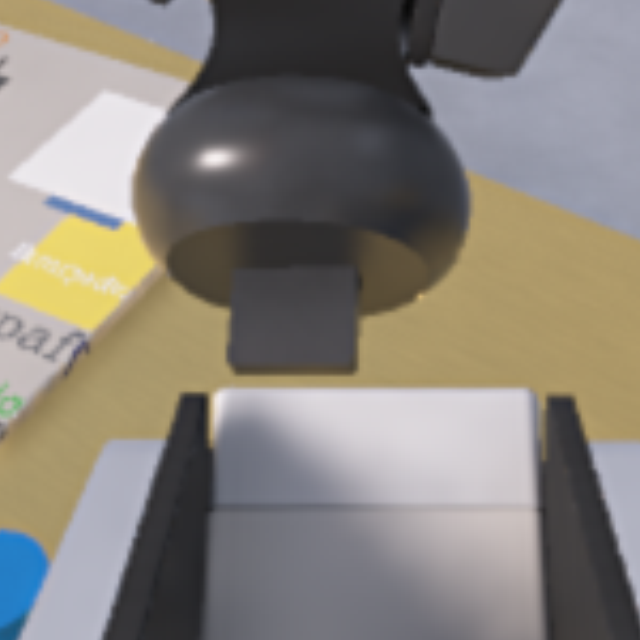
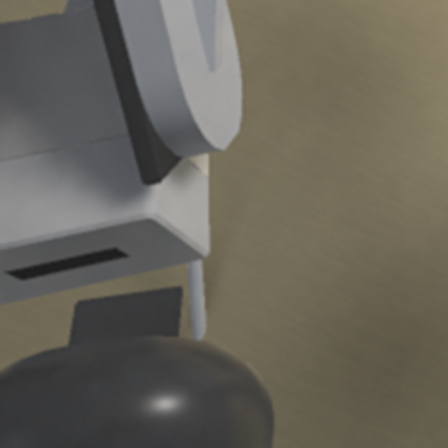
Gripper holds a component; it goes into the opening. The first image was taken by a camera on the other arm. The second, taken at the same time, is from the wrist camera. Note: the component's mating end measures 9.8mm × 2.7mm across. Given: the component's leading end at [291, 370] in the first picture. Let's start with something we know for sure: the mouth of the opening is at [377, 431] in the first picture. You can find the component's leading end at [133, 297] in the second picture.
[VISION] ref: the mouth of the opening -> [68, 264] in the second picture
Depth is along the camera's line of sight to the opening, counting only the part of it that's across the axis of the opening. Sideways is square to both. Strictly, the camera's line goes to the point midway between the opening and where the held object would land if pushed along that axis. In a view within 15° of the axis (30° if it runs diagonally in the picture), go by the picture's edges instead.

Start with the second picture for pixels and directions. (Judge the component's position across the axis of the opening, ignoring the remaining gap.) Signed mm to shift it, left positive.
5.9 mm

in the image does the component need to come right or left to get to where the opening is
left

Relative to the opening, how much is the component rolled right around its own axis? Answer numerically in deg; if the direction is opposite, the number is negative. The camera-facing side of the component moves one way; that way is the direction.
+8

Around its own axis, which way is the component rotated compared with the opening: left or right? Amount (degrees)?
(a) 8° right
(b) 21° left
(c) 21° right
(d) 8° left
a

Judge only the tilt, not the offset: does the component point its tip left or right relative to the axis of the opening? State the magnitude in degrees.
5° right

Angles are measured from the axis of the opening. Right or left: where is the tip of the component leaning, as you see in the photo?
right

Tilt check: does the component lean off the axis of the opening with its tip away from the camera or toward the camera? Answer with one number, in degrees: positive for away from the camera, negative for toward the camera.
+6

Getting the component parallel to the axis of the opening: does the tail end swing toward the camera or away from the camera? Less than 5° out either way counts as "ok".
Away
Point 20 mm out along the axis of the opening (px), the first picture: [378, 206]
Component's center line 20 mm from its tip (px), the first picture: [306, 138]
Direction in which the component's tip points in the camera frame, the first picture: [-0.03, 0.91, -0.41]
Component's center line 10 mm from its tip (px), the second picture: [120, 401]
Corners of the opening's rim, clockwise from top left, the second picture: [2, 272], [115, 247], [131, 256], [21, 280]
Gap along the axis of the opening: 5.0 mm
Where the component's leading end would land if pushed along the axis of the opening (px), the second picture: [135, 248]
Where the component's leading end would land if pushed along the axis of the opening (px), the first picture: [289, 430]

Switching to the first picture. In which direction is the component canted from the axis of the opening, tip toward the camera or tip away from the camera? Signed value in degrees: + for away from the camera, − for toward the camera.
+8
